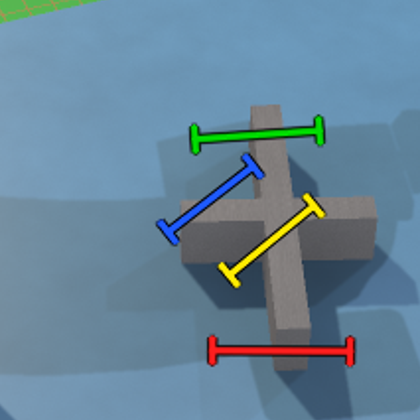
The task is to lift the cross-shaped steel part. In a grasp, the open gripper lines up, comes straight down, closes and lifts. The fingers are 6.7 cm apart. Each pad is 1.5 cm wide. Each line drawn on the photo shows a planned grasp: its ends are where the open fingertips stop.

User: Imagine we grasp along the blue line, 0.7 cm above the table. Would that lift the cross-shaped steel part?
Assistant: No
